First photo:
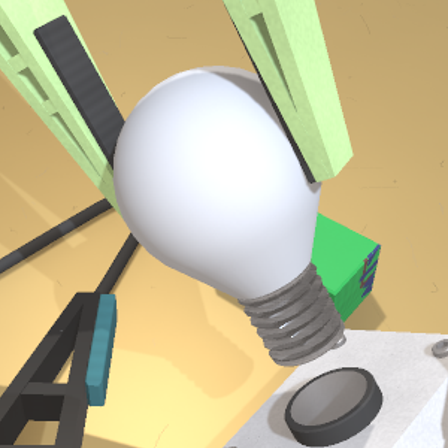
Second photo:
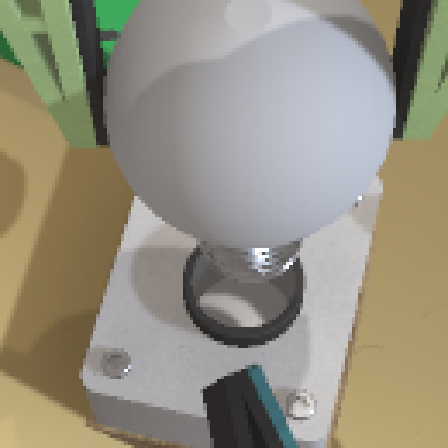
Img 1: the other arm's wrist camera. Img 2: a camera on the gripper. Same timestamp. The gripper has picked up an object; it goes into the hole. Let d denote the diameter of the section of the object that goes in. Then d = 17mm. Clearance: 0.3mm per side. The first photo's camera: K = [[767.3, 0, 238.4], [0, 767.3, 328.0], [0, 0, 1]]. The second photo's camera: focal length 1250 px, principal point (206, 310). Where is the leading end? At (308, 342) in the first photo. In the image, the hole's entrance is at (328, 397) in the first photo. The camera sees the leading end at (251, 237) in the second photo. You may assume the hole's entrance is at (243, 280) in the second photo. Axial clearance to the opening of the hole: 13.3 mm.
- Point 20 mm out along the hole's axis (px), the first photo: (287, 322)
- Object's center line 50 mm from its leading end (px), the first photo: (189, 122)
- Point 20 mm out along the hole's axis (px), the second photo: (243, 227)
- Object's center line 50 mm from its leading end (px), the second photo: (248, 55)
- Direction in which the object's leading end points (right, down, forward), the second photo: [0.04, 0.40, 0.92]
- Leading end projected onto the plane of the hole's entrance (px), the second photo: (250, 272)
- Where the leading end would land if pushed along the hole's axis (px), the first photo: (335, 392)

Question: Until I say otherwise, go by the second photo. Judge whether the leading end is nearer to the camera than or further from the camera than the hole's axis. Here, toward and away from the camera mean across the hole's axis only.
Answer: Further

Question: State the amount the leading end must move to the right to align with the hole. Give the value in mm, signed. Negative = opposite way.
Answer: -1.2

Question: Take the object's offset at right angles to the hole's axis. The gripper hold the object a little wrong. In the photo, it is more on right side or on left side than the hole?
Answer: Right side

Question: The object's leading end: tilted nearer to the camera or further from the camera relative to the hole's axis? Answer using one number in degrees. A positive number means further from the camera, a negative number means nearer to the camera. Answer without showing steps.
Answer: -1

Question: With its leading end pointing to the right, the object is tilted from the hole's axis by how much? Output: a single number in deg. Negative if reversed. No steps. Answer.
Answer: +1

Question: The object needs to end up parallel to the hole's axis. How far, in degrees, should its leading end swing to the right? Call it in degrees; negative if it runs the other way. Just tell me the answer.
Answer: -1
